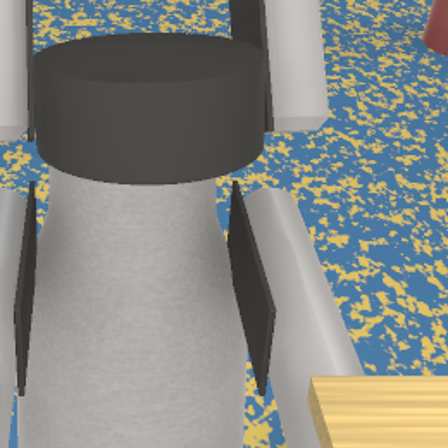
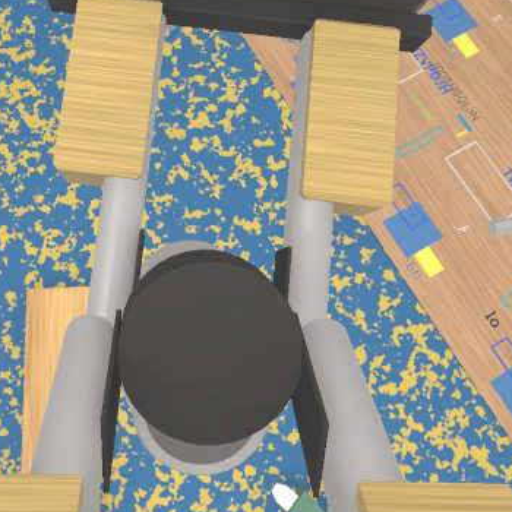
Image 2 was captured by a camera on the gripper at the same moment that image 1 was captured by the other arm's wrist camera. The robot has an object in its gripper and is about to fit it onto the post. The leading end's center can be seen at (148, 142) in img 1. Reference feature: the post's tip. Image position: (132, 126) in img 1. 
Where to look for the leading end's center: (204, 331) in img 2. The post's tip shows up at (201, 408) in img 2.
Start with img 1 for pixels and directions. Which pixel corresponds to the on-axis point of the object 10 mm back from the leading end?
(147, 75)
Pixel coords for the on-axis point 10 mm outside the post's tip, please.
(133, 67)
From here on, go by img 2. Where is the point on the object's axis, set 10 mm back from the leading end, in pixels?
(208, 348)
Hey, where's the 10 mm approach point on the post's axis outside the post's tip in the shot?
(203, 430)
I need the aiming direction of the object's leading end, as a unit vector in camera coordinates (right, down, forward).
[-0.02, -0.05, 1.00]
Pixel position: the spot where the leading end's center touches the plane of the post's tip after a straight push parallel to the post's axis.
(203, 328)
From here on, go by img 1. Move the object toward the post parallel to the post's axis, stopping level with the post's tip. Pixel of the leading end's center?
(148, 159)
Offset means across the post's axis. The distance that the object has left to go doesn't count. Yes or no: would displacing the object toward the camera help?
No
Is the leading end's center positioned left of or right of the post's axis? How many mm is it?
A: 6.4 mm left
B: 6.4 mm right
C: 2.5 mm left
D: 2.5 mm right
D
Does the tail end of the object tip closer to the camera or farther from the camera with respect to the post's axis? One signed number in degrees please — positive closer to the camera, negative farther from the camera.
0
